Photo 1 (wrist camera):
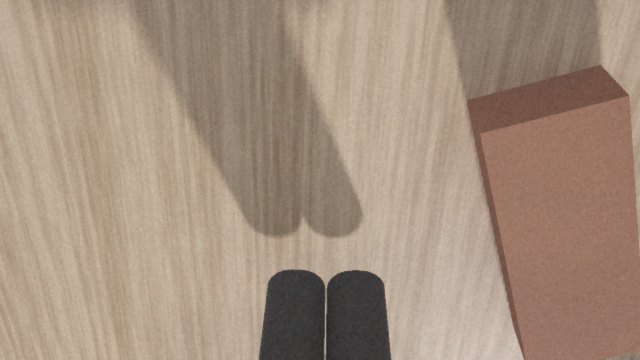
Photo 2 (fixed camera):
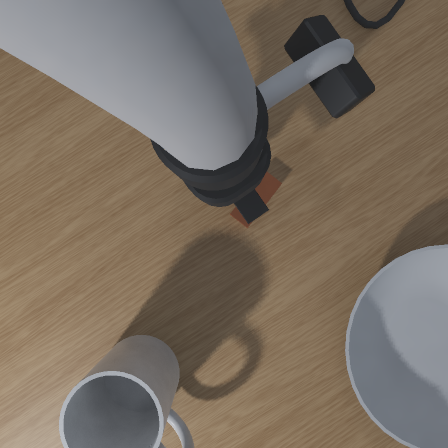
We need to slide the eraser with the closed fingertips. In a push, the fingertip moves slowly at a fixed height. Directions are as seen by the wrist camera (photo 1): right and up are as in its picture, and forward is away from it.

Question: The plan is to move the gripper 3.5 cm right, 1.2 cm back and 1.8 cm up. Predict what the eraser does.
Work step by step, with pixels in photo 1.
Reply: The push goes from (326, 286) to (541, 189).
In photo 1, it goes mostly right.
The center of mass is at (561, 233).
The push's line passes above the center of mass.
Pushing right, above the center of mass, turns it clockwise.
Answer: It slides, and turns clockwise by about 35° (seen from above).
